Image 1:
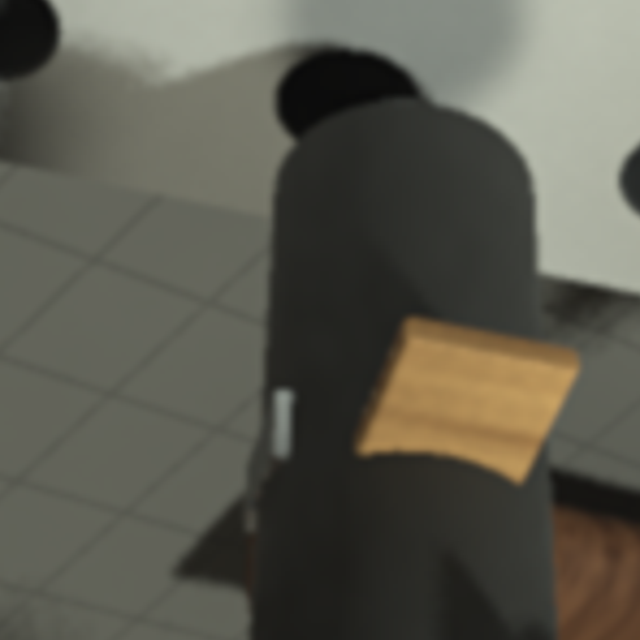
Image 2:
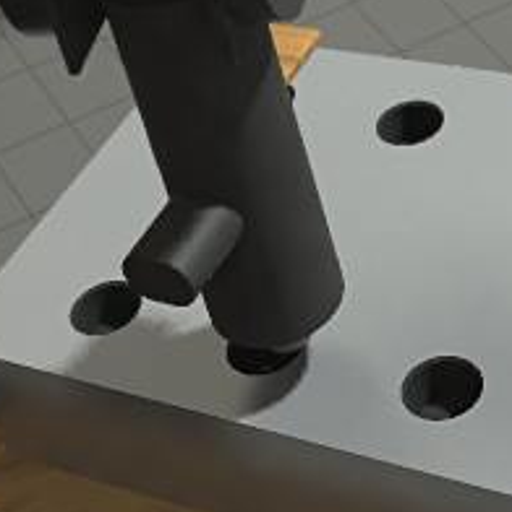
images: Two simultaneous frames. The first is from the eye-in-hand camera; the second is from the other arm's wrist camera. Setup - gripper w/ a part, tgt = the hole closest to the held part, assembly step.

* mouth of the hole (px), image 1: (347, 103)
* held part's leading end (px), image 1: (404, 135)
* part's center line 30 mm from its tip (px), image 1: (403, 580)
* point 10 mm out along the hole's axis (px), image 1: (344, 232)
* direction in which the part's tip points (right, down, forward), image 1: [0.00, -0.68, 0.74]
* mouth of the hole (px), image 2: (264, 345)
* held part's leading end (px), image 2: (288, 332)
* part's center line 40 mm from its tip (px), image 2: (184, 9)
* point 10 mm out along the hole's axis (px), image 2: (240, 271)
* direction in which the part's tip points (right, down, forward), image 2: [0.24, 0.86, 0.44]
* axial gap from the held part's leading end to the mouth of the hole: 0.21 cm
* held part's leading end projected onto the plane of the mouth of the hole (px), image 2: (292, 347)
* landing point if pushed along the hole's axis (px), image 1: (404, 108)
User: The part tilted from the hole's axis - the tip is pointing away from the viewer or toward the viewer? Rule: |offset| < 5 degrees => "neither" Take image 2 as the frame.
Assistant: neither
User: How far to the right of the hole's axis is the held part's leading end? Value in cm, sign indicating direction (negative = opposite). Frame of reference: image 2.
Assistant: 0.26
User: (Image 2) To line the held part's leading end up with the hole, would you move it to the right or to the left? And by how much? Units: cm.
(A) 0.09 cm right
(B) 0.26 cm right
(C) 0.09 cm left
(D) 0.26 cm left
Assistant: D
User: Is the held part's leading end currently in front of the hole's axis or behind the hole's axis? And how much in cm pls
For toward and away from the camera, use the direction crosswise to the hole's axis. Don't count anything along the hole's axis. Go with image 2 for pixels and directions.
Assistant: in front, 0.17 cm
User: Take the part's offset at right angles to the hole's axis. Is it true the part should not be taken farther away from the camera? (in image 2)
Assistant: No
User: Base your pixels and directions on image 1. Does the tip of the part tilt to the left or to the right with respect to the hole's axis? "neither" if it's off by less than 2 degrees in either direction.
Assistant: neither
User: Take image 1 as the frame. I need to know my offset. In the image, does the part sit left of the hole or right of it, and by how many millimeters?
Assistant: Right of it, 3.1 mm
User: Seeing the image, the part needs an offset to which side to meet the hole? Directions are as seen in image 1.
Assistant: The left
